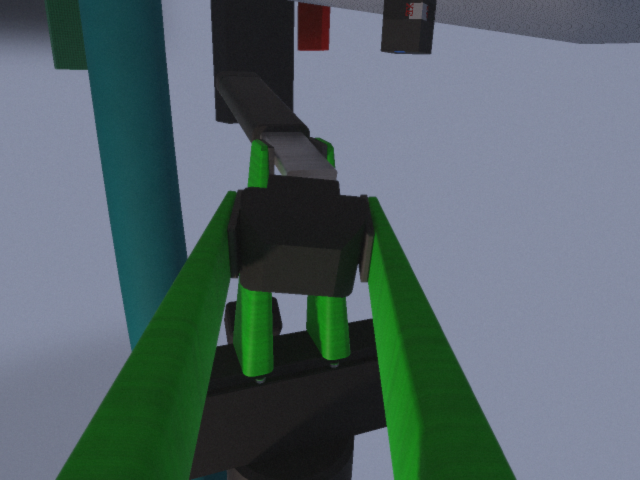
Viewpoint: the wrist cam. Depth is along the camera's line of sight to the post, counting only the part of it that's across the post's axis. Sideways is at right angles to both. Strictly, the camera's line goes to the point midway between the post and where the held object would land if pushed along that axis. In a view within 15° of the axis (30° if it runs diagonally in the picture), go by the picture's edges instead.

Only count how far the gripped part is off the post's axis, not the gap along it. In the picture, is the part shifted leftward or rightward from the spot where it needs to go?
It's shifted leftward.

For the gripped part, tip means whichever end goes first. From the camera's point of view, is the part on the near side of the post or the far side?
The near side.

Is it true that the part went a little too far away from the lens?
No

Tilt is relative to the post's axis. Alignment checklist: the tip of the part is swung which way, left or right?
right

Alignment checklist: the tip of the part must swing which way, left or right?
left

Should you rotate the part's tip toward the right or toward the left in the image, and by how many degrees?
Toward the left, 17.0°

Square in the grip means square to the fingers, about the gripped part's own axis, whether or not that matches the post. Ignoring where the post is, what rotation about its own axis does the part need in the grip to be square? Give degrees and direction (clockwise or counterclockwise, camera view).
3.4° counterclockwise

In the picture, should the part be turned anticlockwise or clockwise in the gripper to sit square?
anticlockwise
